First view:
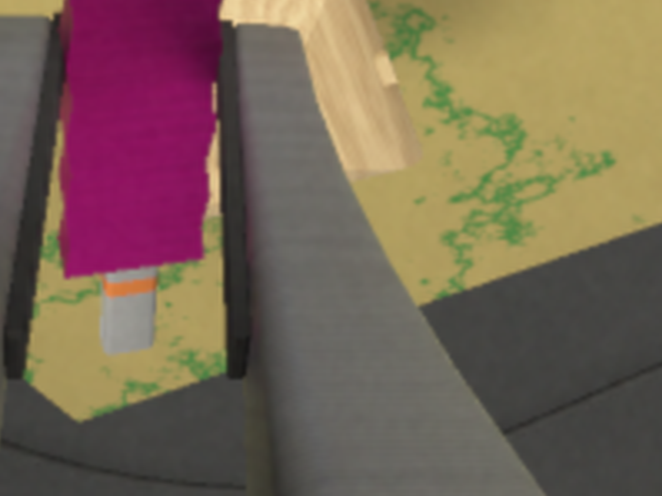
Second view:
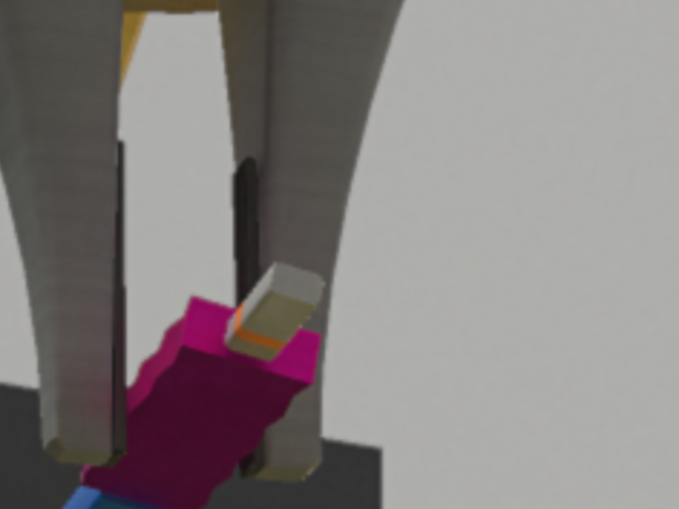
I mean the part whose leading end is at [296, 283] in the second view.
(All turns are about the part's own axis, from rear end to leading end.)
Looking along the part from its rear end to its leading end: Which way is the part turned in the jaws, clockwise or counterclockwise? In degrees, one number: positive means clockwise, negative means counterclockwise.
-12
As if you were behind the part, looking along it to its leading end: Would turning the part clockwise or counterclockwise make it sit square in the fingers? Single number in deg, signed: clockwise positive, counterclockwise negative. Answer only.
12
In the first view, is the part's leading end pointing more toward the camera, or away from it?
Away
